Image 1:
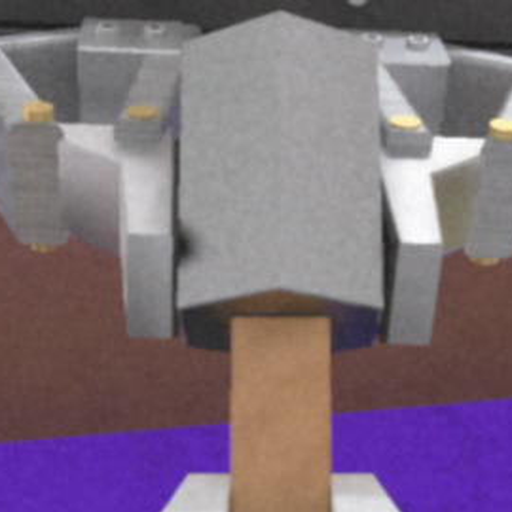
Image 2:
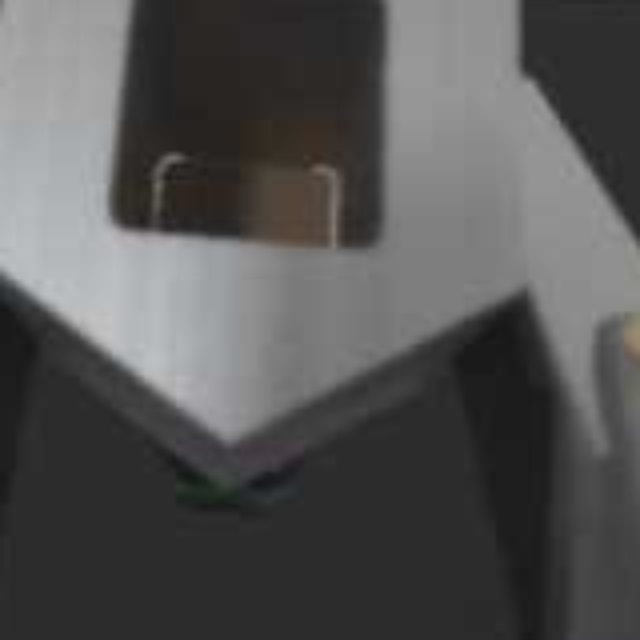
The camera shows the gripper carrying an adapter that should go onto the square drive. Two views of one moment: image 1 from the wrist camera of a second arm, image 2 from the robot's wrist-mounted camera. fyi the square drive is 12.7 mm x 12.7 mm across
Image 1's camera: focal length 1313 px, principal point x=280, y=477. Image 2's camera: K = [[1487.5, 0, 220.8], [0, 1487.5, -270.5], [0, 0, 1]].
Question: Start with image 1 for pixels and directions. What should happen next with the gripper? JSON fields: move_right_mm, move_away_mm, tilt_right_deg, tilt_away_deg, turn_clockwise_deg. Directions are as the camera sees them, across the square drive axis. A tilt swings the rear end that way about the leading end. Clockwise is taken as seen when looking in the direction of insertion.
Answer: {"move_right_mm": 0.1, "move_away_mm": -0.1, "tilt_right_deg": 0, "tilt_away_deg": 0, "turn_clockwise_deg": 0}
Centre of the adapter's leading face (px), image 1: x=280, y=329
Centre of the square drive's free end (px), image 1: x=280, y=333
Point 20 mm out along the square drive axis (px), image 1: x=280, y=193
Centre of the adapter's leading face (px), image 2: x=242, y=254
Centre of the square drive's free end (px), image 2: x=241, y=255
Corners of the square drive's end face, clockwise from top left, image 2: x=162, y=158, x=334, y=172, x=326, y=358, x=144, y=342
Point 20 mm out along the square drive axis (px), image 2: x=245, y=189
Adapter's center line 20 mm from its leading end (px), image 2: x=246, y=188
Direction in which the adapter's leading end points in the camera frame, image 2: [0.00, 0.50, 0.87]
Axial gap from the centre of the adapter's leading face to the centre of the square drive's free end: 0.6 mm
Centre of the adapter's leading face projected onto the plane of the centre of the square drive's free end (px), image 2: x=242, y=256
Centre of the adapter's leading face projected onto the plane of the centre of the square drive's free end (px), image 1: x=280, y=333
